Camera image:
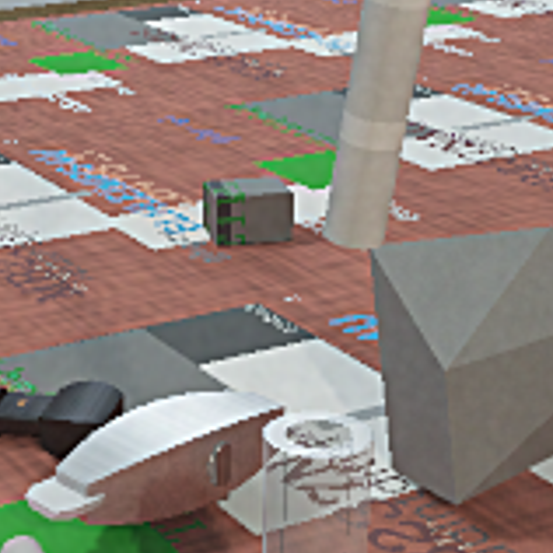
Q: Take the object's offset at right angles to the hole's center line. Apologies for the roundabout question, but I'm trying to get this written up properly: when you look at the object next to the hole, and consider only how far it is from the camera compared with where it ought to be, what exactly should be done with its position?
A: Move it farther from the camera
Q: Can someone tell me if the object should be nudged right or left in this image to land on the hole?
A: It should be nudged left.
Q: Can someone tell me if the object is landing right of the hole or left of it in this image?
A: It's landing right of it.
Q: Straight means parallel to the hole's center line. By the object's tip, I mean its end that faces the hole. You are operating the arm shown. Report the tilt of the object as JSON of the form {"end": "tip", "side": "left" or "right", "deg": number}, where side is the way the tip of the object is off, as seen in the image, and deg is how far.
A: {"end": "tip", "side": "left", "deg": 7.5}
